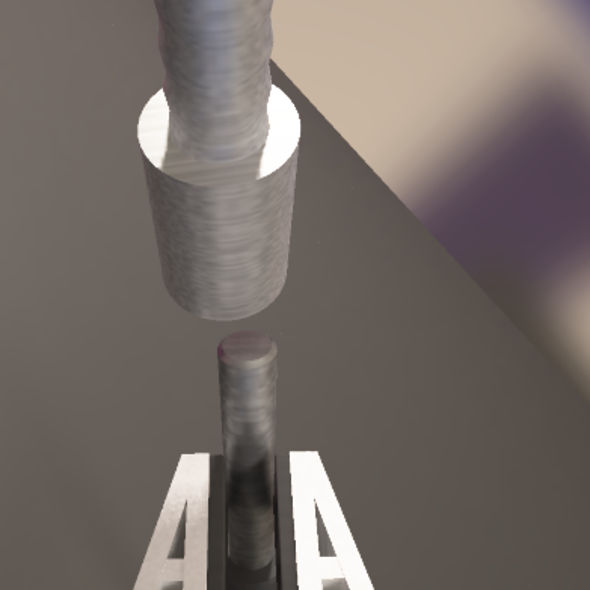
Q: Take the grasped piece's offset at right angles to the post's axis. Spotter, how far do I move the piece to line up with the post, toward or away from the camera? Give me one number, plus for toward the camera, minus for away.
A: +9.3 mm
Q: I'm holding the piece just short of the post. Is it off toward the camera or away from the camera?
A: It's off away from the camera.
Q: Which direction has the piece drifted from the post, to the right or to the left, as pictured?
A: It has drifted to the left.
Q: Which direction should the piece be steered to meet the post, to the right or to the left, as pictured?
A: It should be steered to the right.
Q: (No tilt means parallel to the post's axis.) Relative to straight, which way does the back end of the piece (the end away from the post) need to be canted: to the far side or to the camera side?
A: Far side
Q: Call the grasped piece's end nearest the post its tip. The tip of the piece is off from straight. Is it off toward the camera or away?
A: away
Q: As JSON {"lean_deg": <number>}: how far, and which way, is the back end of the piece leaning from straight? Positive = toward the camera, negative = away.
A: {"lean_deg": 20}
